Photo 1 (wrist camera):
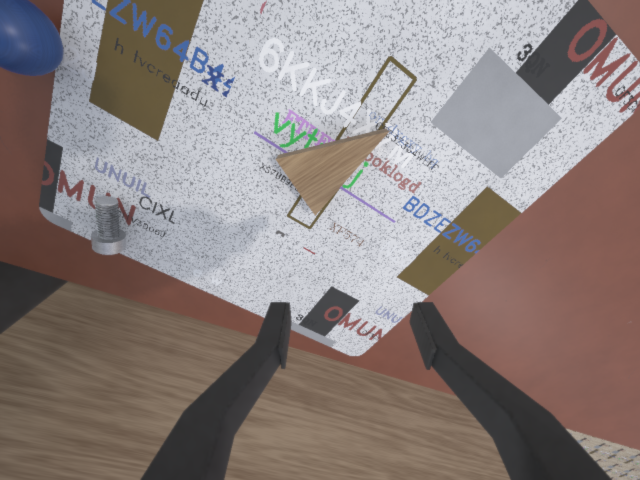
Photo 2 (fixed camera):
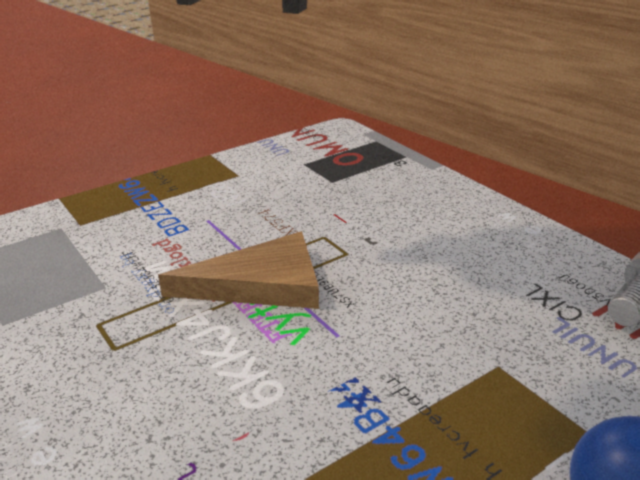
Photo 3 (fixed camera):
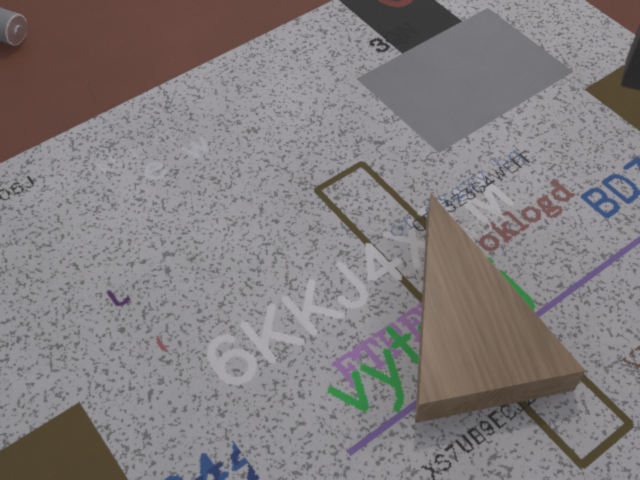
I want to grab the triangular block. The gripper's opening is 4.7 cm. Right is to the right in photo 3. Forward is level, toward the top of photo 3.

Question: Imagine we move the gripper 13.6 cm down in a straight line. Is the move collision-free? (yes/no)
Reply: no
